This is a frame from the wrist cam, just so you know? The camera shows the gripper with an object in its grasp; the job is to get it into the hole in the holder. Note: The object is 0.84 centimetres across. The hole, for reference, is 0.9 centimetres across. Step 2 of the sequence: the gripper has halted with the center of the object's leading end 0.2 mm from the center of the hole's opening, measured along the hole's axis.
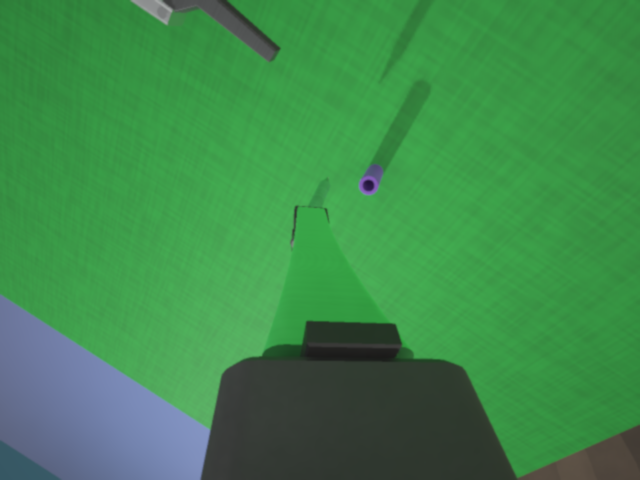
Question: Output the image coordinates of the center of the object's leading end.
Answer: (328, 177)

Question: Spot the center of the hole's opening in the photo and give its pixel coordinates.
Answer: (368, 185)

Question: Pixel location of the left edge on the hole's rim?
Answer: (362, 185)

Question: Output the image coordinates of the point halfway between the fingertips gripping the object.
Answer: (308, 223)

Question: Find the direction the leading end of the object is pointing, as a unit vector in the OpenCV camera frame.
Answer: [0.20, -0.56, 0.81]

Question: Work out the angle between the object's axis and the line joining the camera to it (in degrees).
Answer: 25.1 degrees

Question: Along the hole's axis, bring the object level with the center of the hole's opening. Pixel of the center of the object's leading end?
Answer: (328, 177)

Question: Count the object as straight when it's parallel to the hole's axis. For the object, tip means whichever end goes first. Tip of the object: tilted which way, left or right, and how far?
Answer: 3.4° to the left

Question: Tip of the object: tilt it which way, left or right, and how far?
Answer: 3.4° to the right

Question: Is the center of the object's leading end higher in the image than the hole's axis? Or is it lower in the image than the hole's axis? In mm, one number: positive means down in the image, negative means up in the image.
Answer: -4

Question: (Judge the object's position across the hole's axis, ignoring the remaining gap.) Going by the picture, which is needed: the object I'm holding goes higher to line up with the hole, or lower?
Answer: lower

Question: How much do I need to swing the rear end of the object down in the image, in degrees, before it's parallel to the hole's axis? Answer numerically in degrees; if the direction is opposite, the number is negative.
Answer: -9.5

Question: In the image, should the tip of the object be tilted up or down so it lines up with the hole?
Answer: down
